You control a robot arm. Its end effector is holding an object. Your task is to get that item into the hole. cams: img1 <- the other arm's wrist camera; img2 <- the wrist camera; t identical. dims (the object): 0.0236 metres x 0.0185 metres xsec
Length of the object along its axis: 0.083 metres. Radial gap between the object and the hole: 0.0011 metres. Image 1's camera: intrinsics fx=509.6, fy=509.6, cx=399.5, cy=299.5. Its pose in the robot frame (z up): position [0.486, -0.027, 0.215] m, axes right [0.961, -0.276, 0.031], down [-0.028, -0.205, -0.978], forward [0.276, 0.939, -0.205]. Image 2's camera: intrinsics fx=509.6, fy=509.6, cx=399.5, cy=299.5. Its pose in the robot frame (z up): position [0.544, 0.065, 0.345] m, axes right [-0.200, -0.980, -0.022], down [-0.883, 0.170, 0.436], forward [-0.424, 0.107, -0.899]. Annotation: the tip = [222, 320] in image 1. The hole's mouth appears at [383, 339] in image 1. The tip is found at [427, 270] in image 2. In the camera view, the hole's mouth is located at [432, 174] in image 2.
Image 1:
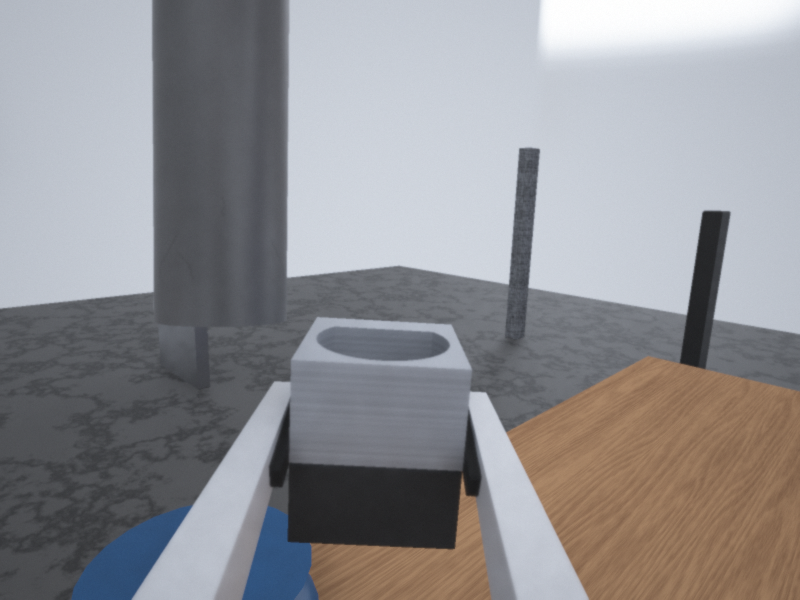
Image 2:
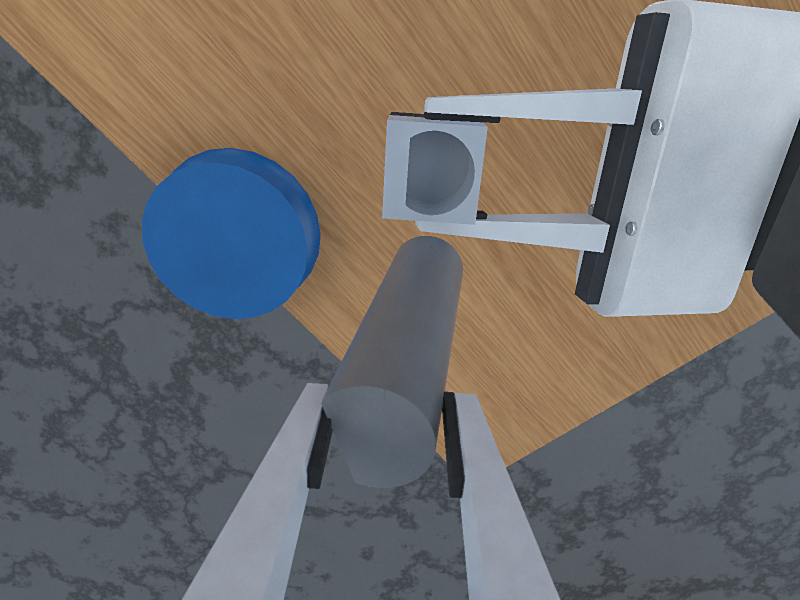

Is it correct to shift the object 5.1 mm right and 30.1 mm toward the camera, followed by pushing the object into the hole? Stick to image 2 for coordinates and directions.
Not yet. Swing the object's tail end 9 degrees right, pivoting on its tip. Twist it 21 degrees clockwise, as seen from its tail end. Then make that move, and slide it straight in.
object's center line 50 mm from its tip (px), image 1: [223, 48]
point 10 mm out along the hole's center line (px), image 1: [386, 288]
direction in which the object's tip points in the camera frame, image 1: [-0.02, 1.00, 0.06]
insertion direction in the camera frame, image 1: [-0.06, 0.98, 0.20]
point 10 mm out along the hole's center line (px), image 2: [434, 180]
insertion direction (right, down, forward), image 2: [0.02, -0.41, 0.91]
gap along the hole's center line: 2.3 mm
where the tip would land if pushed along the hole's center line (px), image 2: [427, 267]
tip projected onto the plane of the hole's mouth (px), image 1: [222, 331]
